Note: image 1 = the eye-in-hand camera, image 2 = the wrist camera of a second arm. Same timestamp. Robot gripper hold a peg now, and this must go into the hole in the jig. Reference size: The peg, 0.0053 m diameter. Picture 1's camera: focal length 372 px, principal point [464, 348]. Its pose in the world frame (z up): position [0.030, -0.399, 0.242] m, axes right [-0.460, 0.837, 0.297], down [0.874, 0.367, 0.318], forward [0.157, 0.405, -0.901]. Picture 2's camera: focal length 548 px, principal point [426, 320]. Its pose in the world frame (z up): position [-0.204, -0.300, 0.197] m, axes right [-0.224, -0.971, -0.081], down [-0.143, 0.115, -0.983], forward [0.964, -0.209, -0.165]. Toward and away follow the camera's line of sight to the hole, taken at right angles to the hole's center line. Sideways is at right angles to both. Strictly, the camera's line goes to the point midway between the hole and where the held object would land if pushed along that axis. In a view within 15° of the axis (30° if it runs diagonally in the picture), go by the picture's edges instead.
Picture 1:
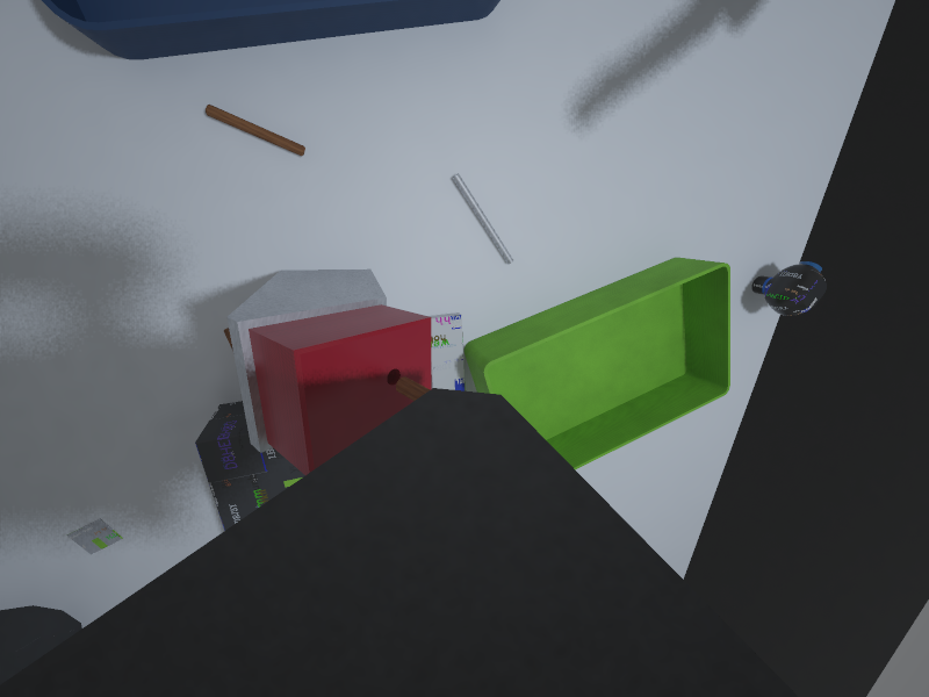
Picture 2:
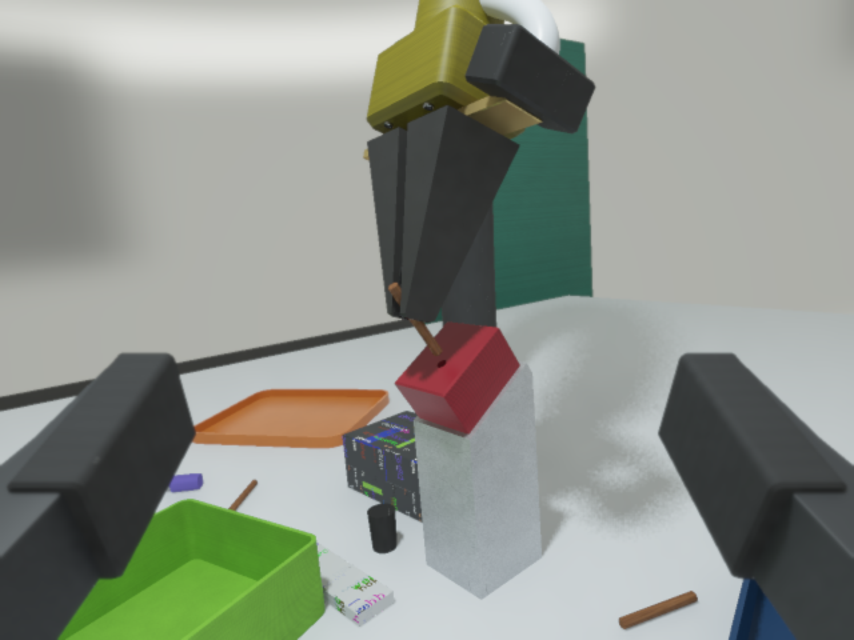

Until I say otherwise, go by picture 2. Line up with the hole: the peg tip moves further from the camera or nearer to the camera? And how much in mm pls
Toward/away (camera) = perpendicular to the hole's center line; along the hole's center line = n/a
Nearer, 1 mm
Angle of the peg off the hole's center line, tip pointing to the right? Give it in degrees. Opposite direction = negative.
1
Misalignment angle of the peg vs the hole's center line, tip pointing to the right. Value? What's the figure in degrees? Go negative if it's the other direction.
1
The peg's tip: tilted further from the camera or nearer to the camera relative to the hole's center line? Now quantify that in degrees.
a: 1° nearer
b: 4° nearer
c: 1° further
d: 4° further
b
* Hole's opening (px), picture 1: [393, 377]
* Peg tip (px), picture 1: [401, 383]
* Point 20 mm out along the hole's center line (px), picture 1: [436, 395]
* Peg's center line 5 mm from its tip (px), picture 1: [411, 389]
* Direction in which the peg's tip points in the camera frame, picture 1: [-0.74, -0.30, 0.60]
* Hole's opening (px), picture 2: [441, 363]
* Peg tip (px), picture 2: [438, 353]
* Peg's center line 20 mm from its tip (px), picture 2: [419, 324]
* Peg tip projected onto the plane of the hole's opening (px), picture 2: [443, 361]
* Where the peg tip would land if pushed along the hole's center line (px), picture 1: [389, 378]
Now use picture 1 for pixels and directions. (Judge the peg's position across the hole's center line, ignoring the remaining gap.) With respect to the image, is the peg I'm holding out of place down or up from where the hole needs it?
down
